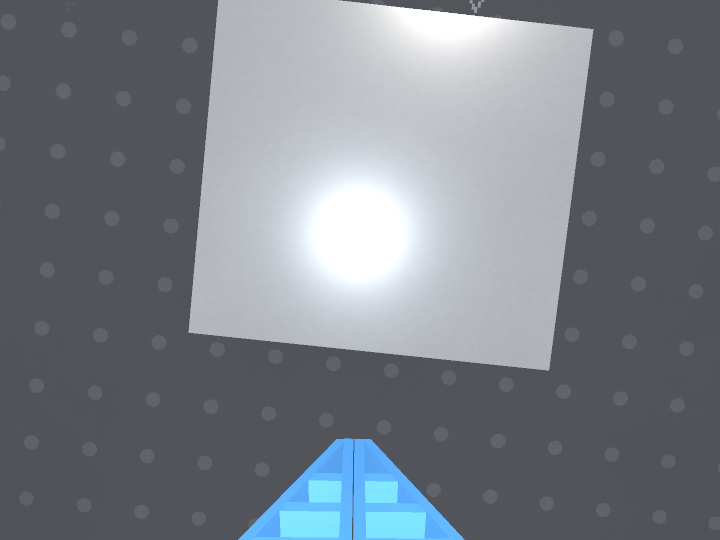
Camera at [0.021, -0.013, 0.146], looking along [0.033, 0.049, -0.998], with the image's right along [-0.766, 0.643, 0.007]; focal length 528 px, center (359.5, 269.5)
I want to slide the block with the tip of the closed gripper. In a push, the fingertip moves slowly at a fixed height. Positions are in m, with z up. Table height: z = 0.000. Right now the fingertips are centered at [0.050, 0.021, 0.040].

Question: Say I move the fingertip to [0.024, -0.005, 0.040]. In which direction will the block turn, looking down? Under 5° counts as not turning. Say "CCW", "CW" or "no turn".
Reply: no turn
